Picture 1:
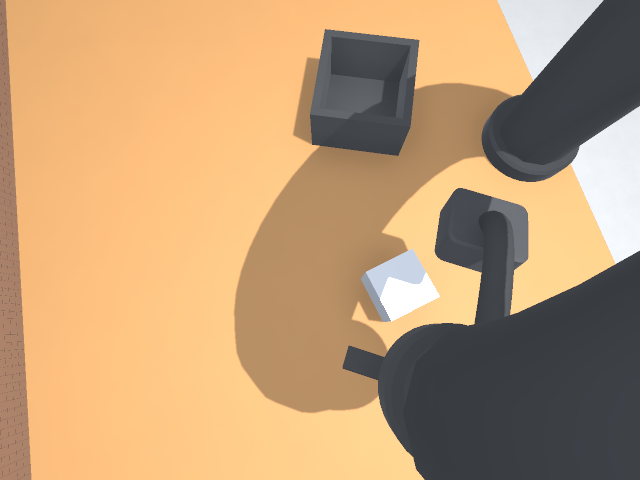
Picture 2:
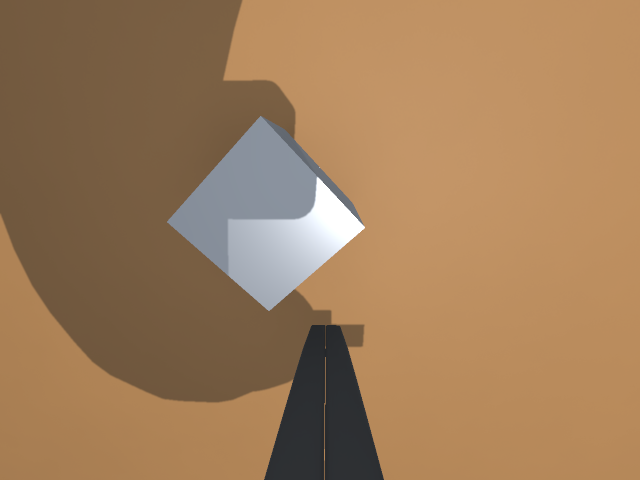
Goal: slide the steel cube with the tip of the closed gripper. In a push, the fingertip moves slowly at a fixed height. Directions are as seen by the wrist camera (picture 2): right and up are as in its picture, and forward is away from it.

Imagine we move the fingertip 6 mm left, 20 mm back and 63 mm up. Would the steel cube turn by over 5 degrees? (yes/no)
yes
